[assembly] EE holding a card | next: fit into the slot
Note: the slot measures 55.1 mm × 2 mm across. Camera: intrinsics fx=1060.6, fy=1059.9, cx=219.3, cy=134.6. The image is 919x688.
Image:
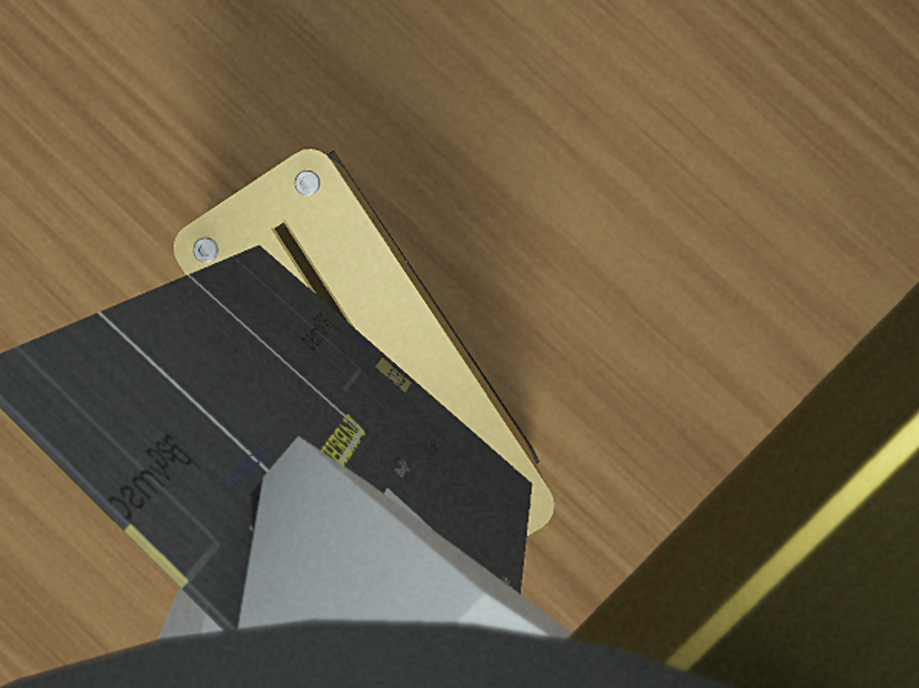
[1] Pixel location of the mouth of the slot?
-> (366, 361)

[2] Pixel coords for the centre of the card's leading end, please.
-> (389, 361)

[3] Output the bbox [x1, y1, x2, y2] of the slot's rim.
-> [274, 224, 463, 506]

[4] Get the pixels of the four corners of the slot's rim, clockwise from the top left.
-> (274, 230), (284, 224), (463, 500), (452, 506)

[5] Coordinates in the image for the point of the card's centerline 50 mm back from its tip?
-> (314, 462)

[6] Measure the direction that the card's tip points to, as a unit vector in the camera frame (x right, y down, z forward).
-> [0.32, -0.02, 0.95]

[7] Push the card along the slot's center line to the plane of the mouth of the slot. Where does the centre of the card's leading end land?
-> (391, 348)

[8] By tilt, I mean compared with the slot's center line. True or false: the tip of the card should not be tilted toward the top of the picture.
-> True

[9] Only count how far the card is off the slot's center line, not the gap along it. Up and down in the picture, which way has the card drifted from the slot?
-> Up

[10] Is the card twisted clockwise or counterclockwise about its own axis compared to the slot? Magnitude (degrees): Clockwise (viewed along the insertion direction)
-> Counterclockwise, 17°

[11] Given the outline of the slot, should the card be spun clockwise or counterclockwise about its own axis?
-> Clockwise

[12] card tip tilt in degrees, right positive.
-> 8
